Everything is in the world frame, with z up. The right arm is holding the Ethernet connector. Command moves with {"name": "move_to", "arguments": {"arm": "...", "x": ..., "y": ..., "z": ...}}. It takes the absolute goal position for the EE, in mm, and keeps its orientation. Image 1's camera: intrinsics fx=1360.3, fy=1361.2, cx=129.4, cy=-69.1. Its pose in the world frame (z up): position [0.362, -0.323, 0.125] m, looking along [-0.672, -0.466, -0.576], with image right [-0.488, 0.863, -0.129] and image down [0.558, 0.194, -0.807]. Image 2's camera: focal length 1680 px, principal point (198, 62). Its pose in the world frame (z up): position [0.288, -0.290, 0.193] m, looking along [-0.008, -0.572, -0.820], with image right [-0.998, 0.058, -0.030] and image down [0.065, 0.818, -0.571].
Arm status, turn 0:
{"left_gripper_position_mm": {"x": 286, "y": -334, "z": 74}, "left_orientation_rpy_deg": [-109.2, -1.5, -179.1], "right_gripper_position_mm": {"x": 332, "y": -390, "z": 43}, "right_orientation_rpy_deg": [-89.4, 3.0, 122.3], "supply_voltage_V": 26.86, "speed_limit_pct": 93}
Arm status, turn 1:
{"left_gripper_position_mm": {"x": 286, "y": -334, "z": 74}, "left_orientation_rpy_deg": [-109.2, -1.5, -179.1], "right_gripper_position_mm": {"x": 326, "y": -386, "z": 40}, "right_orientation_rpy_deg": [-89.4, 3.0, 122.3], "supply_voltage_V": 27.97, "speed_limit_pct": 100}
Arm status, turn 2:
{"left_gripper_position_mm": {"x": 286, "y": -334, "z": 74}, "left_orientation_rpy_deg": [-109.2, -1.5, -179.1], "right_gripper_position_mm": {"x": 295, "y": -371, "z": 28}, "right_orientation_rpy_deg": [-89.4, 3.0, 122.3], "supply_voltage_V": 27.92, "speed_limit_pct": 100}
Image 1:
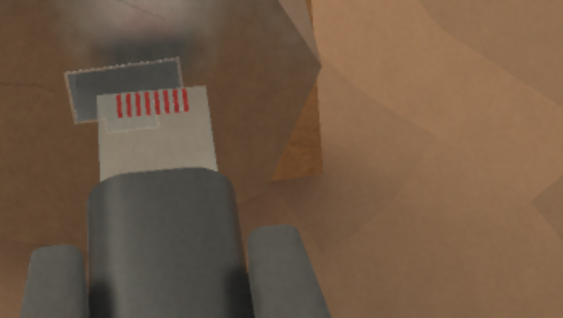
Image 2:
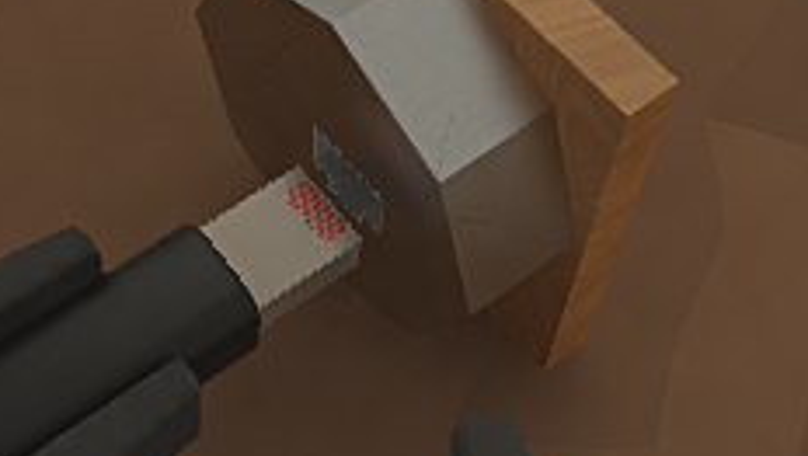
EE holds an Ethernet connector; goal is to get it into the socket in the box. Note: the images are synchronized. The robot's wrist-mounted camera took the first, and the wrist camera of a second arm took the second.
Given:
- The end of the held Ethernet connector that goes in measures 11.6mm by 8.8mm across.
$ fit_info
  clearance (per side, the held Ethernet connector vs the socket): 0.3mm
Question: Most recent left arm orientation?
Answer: [-109.2, -1.5, -179.1]

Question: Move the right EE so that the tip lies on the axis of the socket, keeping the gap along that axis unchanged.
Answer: {"name": "move_to", "arguments": {"arm": "right", "x": 297, "y": -373, "z": 27}}
